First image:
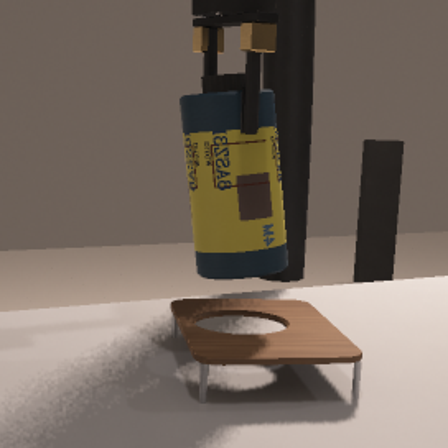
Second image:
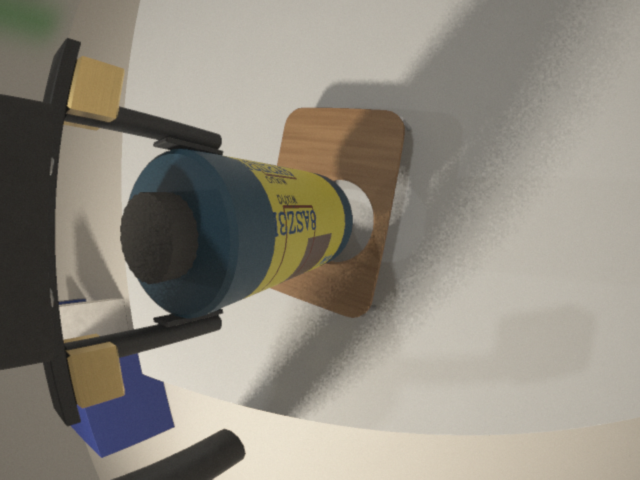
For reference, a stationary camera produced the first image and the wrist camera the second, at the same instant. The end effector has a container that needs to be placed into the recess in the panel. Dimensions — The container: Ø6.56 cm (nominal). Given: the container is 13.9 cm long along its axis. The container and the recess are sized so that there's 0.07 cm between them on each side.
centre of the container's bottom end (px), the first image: (243, 271)
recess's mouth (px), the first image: (241, 321)
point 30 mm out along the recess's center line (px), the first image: (243, 281)
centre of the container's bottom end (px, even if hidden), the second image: (309, 219)
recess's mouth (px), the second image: (333, 220)
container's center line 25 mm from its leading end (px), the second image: (292, 221)
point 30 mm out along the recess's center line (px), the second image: (314, 219)
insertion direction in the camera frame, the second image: [0.51, 0.00, 0.86]
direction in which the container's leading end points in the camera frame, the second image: [0.40, -0.08, 0.91]
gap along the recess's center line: 37.4 mm
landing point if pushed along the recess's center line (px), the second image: (333, 221)
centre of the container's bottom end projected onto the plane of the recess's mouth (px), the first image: (240, 321)
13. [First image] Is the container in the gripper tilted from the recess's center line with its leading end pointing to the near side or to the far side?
near side
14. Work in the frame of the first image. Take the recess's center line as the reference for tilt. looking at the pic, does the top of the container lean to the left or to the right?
left
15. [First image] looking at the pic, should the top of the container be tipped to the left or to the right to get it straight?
right
